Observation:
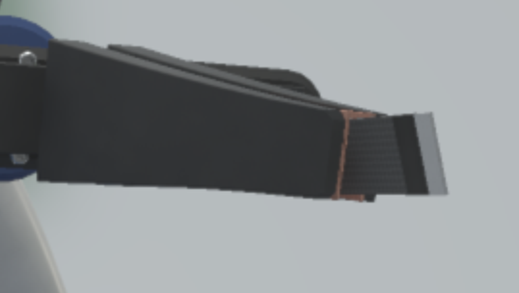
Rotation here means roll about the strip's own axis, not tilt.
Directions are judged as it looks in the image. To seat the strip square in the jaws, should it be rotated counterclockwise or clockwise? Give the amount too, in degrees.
clockwise, 19°
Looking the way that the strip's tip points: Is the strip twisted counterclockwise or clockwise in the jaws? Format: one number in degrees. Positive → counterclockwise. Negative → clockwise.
-19
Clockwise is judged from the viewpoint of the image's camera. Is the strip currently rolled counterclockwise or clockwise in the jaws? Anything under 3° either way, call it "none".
counterclockwise
